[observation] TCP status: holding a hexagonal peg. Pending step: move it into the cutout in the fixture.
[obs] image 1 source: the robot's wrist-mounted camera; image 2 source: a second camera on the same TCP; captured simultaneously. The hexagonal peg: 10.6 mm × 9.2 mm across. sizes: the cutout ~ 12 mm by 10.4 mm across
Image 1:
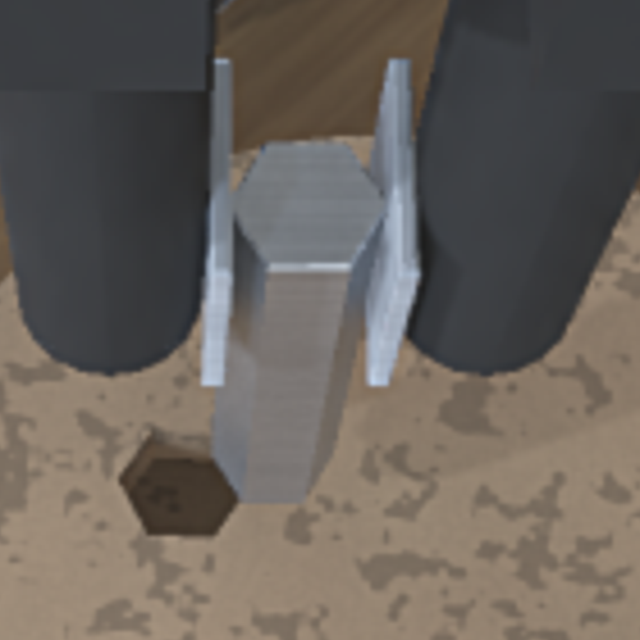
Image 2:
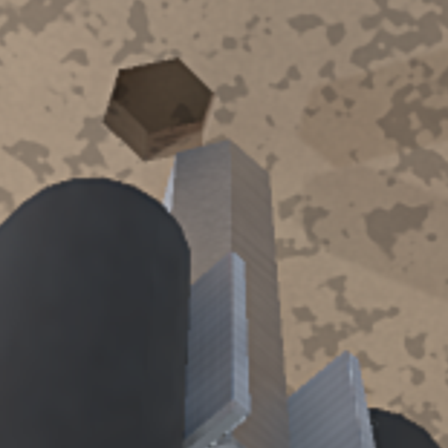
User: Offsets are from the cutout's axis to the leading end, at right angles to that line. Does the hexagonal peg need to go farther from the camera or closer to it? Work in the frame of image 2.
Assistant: Closer to the camera, by 4.9 mm.
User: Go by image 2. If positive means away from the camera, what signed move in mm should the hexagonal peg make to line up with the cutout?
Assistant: -4.9 mm
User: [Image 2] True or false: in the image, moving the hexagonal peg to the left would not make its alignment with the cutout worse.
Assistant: True
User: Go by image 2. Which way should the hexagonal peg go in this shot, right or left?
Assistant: It should go left.
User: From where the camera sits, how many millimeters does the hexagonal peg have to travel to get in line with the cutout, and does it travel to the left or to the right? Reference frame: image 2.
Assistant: 5.9 mm, to the left
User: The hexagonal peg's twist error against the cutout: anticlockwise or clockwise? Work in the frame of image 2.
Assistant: The twist error is anticlockwise.
